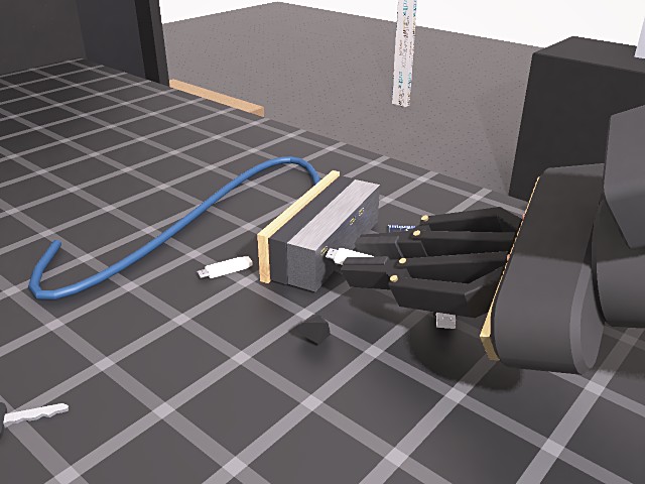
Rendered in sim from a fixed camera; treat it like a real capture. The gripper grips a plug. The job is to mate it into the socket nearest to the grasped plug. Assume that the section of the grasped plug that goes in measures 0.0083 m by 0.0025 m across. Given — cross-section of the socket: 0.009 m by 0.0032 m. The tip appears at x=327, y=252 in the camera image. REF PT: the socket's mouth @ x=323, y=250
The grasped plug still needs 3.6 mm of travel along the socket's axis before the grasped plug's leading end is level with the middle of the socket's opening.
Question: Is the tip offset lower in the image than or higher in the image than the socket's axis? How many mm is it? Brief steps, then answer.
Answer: Tip at x=327, y=252, socket at x=323, y=250
Gap along the axis ≈ 3.6 mm
Pushed straight in, it lands at x=323, y=251
Its miss has a component of 1.0 px toward the bottom of the picture
Scale that way ≈ 1.44 px/mm
Offset = 1.0 / 1.44 = 0.7 mm
Final answer: 0.7 mm lower
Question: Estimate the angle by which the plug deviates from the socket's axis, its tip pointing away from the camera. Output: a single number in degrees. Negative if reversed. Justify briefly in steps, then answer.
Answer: If it were straight, the plug would be seen about 68° from end-on
It's seen about 72° from end-on
Its back end leans 72 - 68 = 4° further from the camera, so its tip points nearer to the camera
Final answer: -4
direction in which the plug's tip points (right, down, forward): [-0.92, -0.24, 0.31]
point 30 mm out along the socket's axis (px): x=363, y=261
